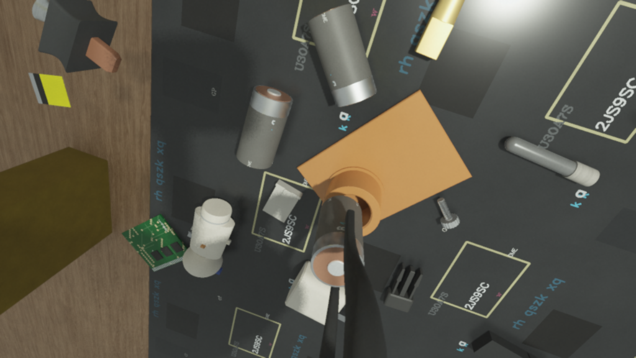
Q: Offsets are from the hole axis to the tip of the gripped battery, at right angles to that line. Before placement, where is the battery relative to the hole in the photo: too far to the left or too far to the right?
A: It's too far to the left.
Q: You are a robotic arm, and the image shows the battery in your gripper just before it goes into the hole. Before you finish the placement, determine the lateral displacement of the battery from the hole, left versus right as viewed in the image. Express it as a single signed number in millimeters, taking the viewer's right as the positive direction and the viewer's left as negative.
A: -5.9 mm
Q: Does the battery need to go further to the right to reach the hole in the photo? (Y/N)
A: Y
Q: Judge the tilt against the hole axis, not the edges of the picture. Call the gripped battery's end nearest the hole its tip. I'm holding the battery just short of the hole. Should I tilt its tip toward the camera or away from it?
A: Toward the camera.
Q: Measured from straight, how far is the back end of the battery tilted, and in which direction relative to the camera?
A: 2°, toward the camera
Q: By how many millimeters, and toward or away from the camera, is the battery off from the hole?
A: 3.9 mm toward the camera.
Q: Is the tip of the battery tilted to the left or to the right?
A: The tip is tilted to the left.
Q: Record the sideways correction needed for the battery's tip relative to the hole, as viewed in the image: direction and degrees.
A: Right, 6°
